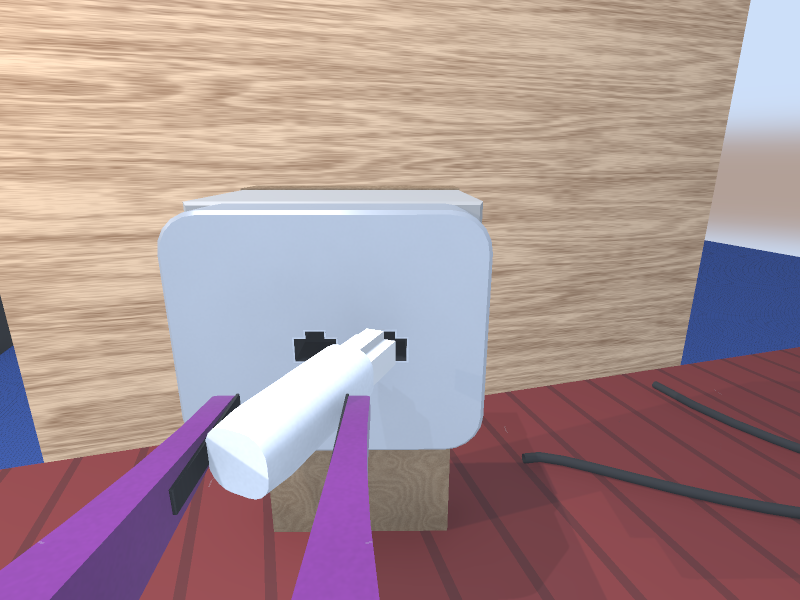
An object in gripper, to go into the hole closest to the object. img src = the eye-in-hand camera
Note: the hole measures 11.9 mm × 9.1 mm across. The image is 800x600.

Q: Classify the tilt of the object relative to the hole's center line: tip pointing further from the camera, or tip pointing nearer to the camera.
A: nearer

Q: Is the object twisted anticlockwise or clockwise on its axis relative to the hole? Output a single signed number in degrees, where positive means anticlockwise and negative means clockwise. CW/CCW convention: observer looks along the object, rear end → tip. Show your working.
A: Across its tip, its midline runs from x=375, y=333 to x=376, y=364
Matched to the hole, that would run from x=375, y=333 to x=376, y=364
So it's rolled about 0°
Final answer: 0

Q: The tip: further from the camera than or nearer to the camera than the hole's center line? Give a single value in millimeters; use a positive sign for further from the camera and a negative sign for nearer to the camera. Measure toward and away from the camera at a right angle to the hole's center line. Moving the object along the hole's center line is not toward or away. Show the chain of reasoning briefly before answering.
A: Tip at x=375, y=348, hole at x=385, y=349
Gap along the axis ≈ 8.5 mm
Pushed straight in, it lands at x=377, y=337
Its miss has a component of 12.1 px nearer to the camera
Scale that way ≈ 3.28 px/mm
Offset = 12.1 / 3.28 = 3.7 mm
Final answer: -3.7

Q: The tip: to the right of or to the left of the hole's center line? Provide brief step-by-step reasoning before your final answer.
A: Tip at x=375, y=348, hole at x=385, y=349
Gap along the axis ≈ 8.5 mm
Pushed straight in, it lands at x=377, y=337
Its miss has a component of 9.7 px to the left
Scale that way ≈ 3.52 px/mm
Offset = 9.7 / 3.52 = 2.8 mm
Final answer: left

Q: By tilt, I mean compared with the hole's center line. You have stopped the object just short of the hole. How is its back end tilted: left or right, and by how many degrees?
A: Left, 24°
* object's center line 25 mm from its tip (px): x=325, y=390
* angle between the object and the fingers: 23°
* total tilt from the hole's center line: 24°
